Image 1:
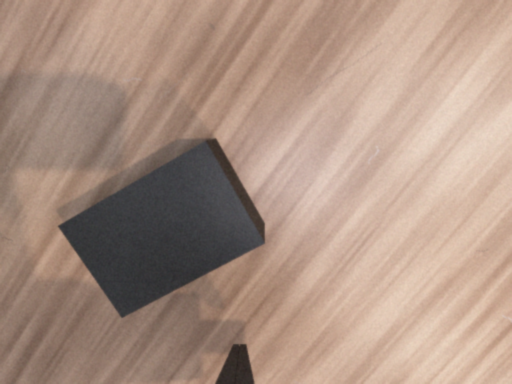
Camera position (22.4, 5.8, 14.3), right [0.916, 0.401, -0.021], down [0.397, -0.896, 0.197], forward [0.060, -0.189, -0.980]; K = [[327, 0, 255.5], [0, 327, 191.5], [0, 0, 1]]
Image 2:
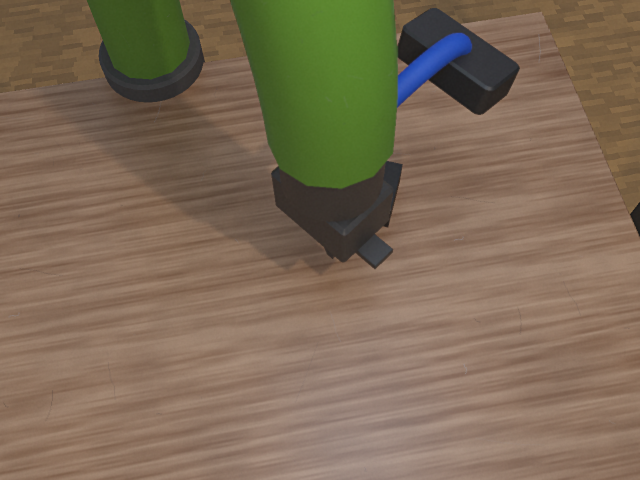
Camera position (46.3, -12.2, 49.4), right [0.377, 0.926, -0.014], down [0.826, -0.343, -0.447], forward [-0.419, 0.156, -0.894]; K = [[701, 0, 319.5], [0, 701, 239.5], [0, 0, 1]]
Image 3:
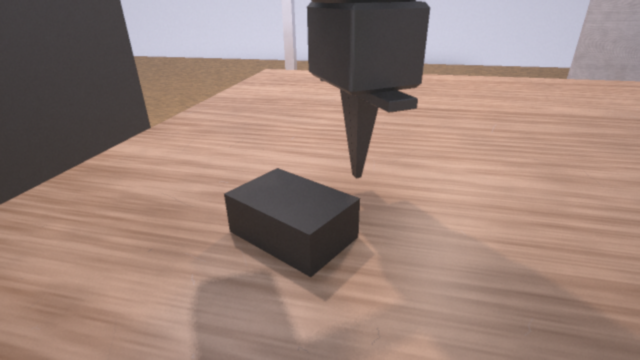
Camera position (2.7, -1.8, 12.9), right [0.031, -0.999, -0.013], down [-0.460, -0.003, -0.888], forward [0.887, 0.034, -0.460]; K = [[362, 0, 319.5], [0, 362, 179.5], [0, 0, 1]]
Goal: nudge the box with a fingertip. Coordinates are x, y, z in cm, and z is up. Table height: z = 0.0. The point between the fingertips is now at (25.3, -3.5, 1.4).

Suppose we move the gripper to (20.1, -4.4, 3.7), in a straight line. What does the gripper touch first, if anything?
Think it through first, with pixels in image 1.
Path of the gripper's tip: (239, 347) to (98, 355)
Height above the table: 1.4 cm to 3.7 cm
Nothing is in the way.
Answer: Nothing

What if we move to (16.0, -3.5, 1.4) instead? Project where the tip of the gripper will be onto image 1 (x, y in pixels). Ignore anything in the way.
(40, 267)
